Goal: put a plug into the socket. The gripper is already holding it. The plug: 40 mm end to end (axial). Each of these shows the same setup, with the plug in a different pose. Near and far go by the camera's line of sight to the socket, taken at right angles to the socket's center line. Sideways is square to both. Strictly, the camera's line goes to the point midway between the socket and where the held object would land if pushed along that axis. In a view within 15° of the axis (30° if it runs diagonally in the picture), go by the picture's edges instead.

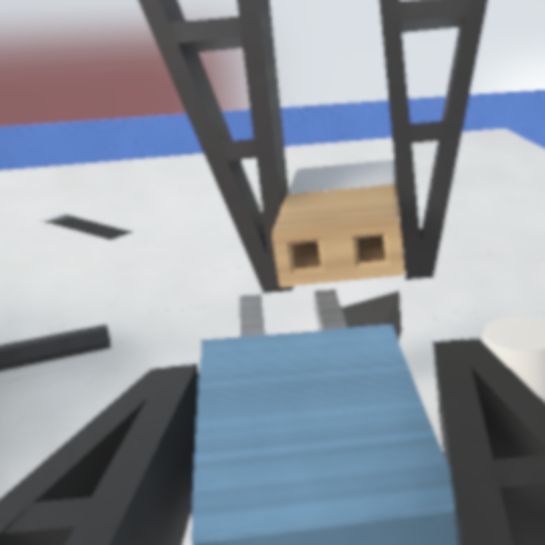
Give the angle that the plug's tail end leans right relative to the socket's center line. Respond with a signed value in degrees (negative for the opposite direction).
10
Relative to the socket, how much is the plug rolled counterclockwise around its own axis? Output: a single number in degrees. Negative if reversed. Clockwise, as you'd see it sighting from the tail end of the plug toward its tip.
-6
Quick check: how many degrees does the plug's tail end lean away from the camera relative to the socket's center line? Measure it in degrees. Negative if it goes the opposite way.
1
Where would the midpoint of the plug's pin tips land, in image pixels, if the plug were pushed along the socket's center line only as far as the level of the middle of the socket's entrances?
(298, 263)
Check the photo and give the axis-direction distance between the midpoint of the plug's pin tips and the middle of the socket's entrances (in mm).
11.7

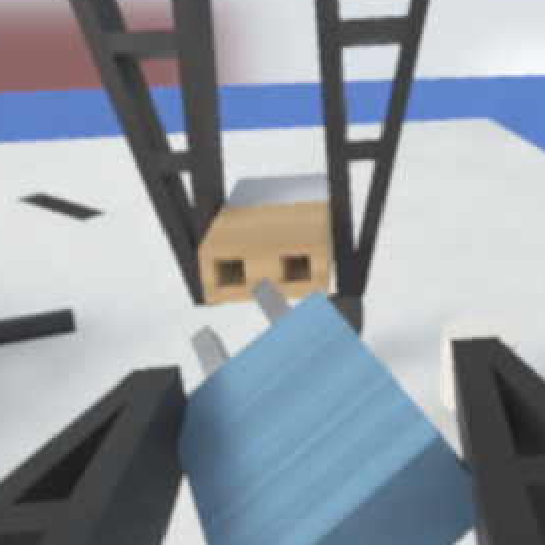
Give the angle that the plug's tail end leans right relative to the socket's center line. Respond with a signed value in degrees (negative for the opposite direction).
20
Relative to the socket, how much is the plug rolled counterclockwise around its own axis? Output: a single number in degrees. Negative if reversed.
30
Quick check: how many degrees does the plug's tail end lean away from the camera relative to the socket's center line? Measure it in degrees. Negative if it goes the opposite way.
-9
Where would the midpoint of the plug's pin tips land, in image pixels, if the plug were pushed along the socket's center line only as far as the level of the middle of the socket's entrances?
(251, 268)
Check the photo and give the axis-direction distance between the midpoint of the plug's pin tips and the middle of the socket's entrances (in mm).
12.7

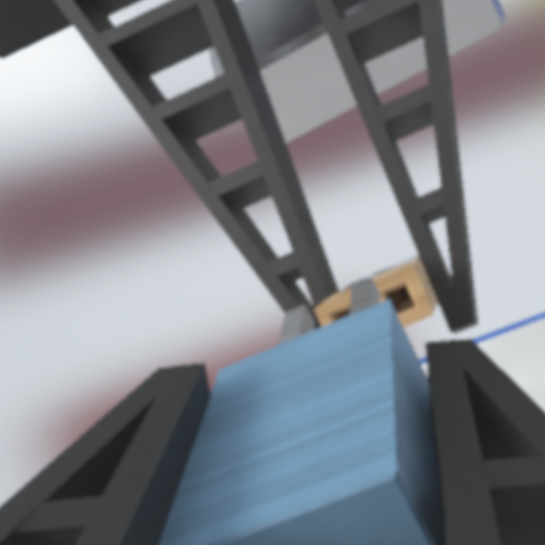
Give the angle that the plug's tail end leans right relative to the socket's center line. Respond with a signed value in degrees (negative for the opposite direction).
7
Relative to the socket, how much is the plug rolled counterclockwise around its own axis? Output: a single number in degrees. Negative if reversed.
0
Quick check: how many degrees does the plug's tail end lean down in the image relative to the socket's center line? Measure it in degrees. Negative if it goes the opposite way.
17
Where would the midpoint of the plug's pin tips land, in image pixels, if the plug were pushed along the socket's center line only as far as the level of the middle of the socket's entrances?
(365, 278)
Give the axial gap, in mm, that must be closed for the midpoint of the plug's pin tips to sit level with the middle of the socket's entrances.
Hard to tell from nearly end-on: probably 23 to 36 mm. A look from the side would settle it.

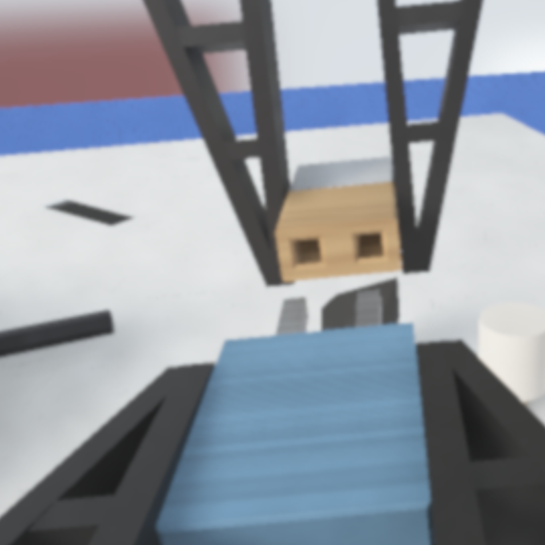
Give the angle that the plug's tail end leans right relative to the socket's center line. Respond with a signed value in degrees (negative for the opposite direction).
0
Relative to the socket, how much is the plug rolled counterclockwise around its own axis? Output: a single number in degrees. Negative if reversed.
0
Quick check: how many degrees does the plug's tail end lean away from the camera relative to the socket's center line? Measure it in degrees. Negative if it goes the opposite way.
0
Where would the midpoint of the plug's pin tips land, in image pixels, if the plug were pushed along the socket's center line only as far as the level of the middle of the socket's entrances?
(338, 250)
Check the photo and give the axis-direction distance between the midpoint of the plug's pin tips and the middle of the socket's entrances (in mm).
16.1

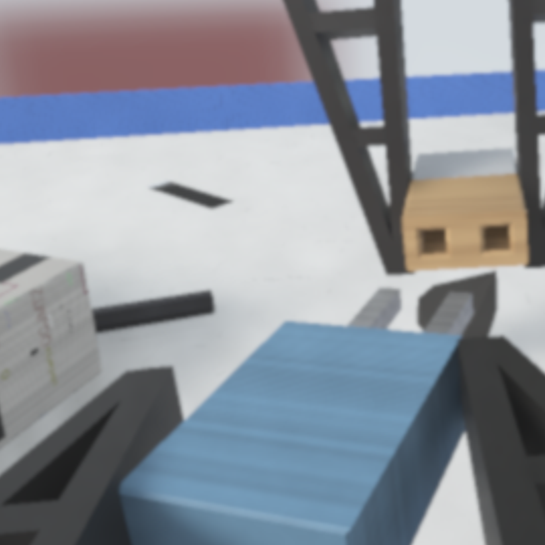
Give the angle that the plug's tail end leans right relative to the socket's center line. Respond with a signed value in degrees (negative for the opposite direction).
-15
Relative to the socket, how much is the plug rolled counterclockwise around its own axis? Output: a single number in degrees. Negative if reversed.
0
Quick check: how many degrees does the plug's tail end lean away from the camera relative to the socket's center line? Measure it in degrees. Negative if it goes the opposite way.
2
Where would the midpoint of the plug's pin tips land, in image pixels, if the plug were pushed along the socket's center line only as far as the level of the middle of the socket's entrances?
(432, 244)
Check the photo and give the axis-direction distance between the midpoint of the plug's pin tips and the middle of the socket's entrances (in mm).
16.5

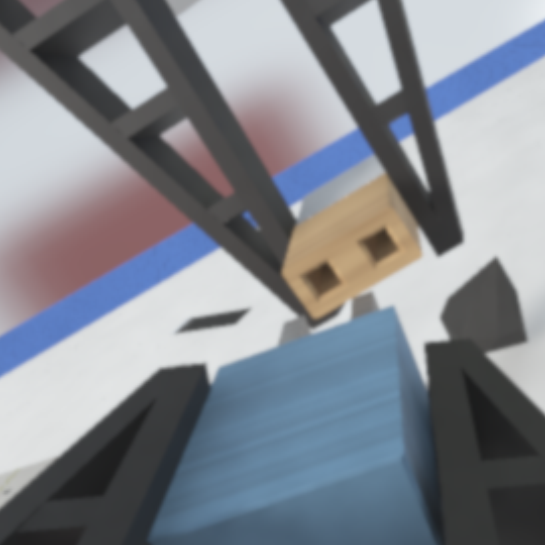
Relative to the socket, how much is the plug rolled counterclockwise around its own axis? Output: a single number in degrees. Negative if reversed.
-12
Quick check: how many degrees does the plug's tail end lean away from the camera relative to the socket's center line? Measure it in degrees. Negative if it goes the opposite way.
-3
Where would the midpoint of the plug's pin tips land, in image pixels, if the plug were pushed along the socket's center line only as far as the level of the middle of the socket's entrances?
(335, 287)
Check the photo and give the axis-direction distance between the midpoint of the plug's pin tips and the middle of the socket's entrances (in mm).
8.1

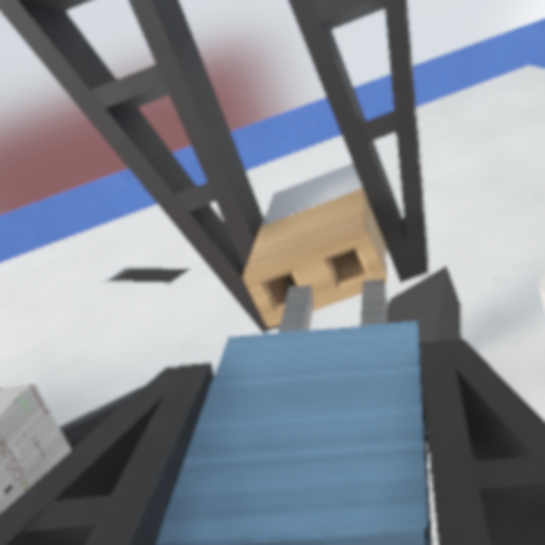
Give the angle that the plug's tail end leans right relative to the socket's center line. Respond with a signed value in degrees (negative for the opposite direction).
-1
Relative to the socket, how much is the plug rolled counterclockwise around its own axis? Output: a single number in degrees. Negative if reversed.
-16
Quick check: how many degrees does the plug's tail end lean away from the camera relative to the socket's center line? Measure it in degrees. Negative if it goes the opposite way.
3
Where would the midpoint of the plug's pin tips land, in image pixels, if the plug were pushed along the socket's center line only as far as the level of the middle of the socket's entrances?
(340, 269)
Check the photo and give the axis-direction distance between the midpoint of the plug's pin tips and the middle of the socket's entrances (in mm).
6.2

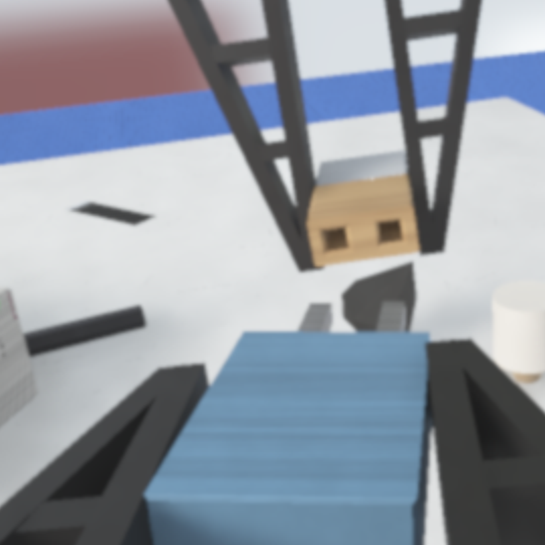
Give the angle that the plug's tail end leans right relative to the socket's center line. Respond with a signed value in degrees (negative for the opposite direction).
-6
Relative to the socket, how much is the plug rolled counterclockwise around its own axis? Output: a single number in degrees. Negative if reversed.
-6
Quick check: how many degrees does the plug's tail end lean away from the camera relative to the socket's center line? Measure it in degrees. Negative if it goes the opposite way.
-4
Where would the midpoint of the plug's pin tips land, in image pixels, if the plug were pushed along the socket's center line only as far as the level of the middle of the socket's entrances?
(361, 218)
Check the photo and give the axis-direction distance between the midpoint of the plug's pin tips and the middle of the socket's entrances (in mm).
29.9
